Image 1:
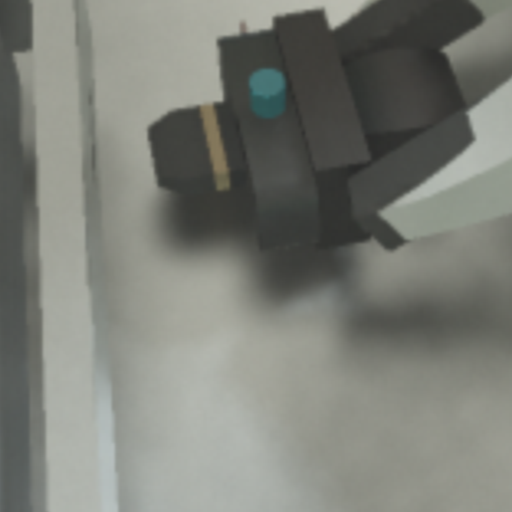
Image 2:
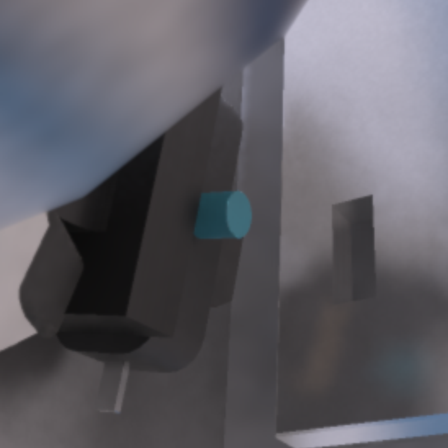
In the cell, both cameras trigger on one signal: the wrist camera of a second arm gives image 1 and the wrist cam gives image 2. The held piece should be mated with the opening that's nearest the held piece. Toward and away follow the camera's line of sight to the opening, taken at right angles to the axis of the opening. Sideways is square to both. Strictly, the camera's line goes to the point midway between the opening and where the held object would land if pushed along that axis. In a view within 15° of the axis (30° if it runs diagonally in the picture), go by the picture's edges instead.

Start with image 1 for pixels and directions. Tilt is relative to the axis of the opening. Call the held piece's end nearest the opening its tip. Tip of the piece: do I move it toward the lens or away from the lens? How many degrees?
Away from the lens, 2.4°
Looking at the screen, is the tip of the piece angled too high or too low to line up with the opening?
Too low
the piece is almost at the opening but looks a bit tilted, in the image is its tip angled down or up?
its tip is angled down.
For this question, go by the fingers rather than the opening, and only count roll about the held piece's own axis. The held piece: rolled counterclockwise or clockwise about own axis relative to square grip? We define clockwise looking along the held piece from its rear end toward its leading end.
Counterclockwise
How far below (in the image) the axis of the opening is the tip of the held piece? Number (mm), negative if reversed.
4.2
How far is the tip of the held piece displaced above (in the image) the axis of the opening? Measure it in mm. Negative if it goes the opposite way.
-4.2
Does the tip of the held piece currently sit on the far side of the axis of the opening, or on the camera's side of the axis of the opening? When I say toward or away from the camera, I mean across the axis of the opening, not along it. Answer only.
Far side
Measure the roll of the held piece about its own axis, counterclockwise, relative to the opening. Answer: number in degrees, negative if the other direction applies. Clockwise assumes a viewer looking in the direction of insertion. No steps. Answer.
-11.8
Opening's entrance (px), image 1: (92, 137)
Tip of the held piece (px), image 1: (151, 157)
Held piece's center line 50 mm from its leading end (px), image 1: (430, 108)
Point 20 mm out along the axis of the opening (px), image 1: (213, 127)
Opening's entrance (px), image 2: (353, 248)
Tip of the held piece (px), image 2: (228, 267)
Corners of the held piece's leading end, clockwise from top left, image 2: (225, 234), (243, 234), (232, 300), (213, 300)
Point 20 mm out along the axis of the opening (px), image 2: (292, 187)
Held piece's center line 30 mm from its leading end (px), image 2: (108, 193)
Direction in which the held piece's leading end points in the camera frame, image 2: [0.55, 0.36, 0.75]
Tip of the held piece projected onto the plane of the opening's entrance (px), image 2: (258, 290)
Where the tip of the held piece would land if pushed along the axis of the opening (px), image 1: (100, 161)
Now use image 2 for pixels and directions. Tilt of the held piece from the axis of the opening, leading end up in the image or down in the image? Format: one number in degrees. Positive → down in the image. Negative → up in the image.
-3.7
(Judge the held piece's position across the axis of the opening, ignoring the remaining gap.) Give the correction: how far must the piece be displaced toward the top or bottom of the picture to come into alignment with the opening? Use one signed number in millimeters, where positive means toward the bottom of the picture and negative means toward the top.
-14.9 mm
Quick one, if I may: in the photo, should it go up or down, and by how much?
Up, 14.9 mm
